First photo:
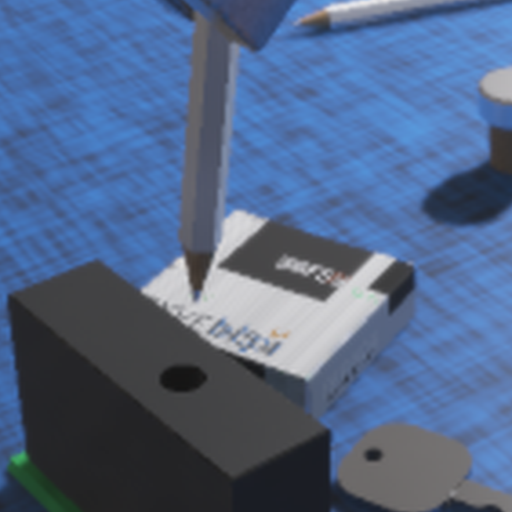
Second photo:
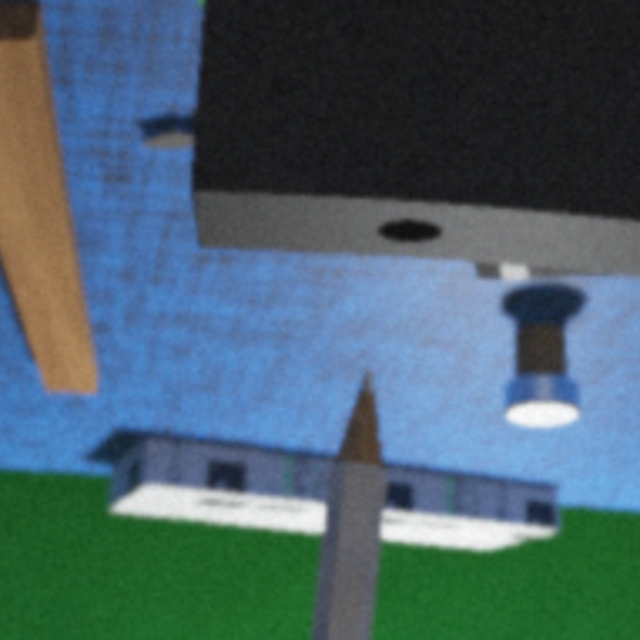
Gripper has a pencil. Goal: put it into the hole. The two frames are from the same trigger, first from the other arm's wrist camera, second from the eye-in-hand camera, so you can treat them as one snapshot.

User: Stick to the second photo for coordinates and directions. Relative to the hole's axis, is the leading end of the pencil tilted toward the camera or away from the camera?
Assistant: toward
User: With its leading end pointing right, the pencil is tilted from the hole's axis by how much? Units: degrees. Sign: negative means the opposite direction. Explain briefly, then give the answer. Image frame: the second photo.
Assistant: Leading end at [369, 368]
30 mm back along its center line: [343, 611]
If it were straight, that would be at [362, 613]
The difference has a component of 19.4 px left
At about 8.21 px/mm, that's 19.4 / 8.21 = 2.4 mm
Its tail end leans asin(2.4 / 30) = 5° that way, so its leading end points right
Answer: +5
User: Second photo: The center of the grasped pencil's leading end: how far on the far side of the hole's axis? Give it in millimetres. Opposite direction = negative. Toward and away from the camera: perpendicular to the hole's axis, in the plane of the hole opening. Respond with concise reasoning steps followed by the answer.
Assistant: The second photo: leading end at [369, 368], hole at [409, 231]
The first photo: leading end at [195, 302], hole at [182, 378]
Let g be the gap along the axis, d the offset away from the second photo's camera, and s the offset to the right in the second photo
s ≈ -4.9 mm
In the second photo it looks 17.0 mm out along the axis: 0.94 g + 0.35 d + 0.01 s = 17.0
In the first photo it looks 2.7 mm across the axis (right is positive): 0.75 d - 0.66 s = 2.7
Solving: g = 18.4 mm, d = -0.7 mm
Answer: -0.7
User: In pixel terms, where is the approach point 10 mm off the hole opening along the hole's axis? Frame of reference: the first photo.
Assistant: [180, 331]
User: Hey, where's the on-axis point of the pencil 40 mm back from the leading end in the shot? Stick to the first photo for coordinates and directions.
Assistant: [212, 87]
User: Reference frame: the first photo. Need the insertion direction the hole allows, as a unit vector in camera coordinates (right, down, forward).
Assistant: [-0.03, 0.87, 0.50]
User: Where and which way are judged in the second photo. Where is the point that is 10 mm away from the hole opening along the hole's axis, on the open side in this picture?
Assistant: [409, 305]
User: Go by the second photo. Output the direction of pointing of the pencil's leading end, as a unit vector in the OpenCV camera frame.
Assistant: [0.11, -0.99, 0.02]
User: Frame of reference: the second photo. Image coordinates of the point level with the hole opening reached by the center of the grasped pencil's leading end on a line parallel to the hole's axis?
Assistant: [371, 228]
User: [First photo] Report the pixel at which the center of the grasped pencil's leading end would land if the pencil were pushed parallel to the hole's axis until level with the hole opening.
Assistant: [199, 391]
